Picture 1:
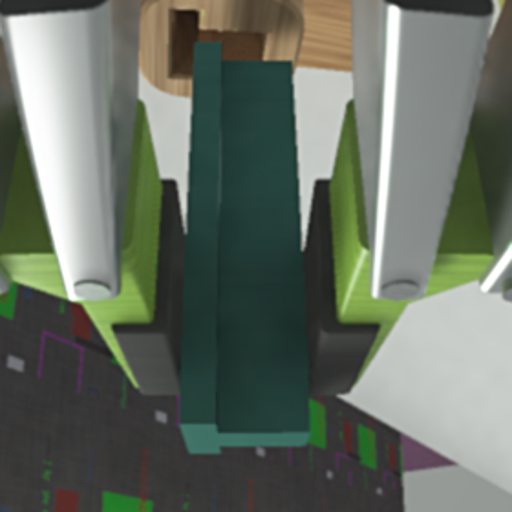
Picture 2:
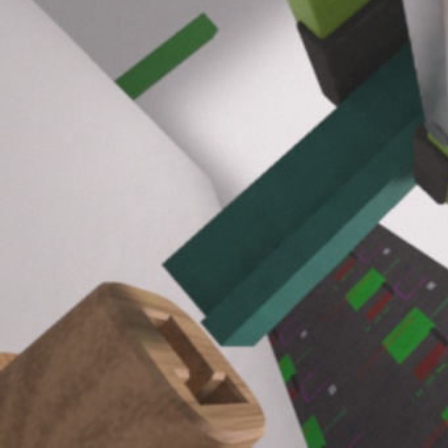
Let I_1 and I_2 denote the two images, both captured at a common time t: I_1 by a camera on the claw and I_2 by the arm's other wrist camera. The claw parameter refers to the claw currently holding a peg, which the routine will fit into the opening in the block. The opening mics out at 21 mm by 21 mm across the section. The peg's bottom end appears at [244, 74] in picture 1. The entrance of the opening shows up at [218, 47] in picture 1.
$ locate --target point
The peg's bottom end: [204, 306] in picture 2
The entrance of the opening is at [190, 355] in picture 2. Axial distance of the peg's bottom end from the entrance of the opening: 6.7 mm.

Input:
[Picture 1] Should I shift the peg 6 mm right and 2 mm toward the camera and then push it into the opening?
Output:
Not yet. That move goes the wrong way. Twist the peg 5.7° clockwise, as seen from its rear end. Shift the peg 6 mm left and 2 mm toward the camera. Then guide it straight in.
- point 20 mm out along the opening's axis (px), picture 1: [216, 113]
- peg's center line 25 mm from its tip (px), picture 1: [244, 164]
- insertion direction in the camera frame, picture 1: [0.00, -0.94, 0.35]
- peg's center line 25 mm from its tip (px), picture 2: [302, 213]
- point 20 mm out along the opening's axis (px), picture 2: [274, 275]
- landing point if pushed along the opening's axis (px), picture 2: [175, 332]
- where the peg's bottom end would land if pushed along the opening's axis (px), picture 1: [244, 53]
